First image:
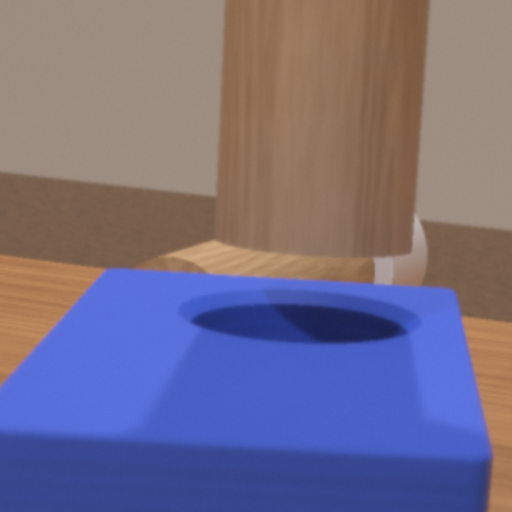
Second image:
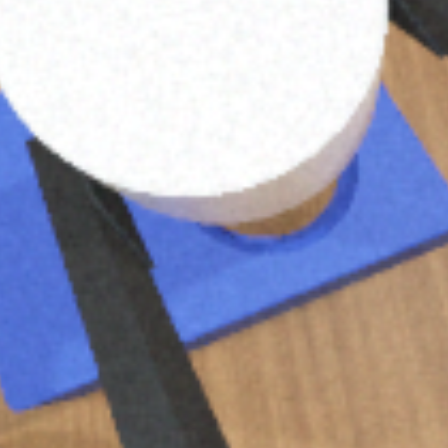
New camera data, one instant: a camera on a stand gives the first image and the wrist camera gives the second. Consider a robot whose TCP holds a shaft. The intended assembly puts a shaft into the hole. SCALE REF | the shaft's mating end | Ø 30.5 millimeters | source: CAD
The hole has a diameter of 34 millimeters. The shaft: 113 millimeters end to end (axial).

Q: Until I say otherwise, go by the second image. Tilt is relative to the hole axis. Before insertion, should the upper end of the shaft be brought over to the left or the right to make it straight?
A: left
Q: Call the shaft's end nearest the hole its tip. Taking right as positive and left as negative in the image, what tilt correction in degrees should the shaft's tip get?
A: 3°
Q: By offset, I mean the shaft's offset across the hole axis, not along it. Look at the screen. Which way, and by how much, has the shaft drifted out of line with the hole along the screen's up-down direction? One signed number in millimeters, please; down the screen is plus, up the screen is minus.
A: +1.4 mm
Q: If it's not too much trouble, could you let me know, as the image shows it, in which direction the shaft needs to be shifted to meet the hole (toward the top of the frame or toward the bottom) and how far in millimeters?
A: Toward the top of the frame, 1.4 mm
